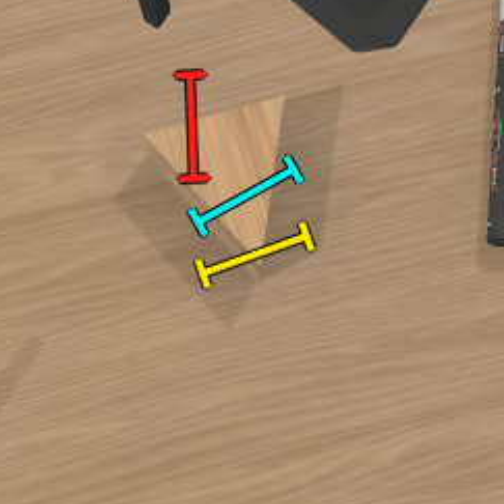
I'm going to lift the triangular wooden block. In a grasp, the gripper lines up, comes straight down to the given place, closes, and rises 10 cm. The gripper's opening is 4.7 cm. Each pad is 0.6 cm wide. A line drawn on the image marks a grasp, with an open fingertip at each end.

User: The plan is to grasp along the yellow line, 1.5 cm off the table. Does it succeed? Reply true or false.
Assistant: true
